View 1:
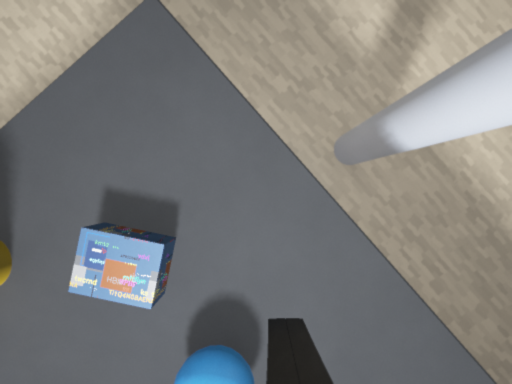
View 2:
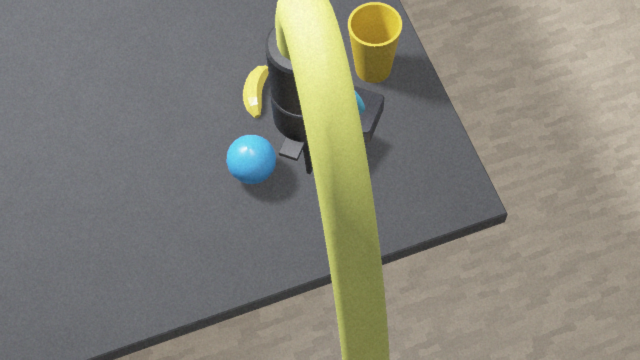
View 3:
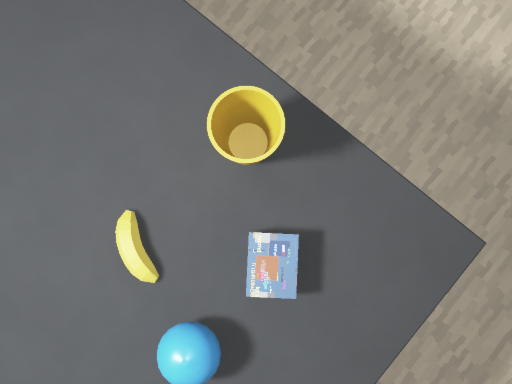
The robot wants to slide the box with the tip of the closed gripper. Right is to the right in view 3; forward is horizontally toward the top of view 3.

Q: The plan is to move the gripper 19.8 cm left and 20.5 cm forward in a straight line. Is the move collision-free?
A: Yes.
